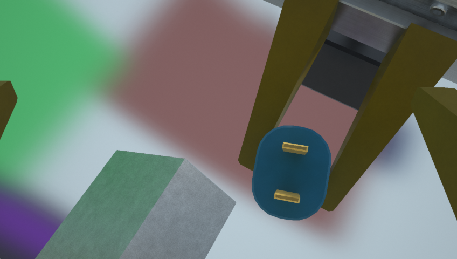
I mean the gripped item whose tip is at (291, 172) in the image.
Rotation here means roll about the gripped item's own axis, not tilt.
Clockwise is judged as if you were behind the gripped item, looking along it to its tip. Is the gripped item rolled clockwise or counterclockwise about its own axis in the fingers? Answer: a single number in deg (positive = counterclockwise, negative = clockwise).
-18
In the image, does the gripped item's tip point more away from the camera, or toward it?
Toward
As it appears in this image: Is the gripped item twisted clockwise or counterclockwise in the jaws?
Counterclockwise
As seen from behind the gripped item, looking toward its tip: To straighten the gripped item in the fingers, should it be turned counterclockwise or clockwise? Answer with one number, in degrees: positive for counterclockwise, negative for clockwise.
+18
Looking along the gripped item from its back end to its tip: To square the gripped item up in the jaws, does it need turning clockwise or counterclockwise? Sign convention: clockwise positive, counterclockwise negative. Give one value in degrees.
-18
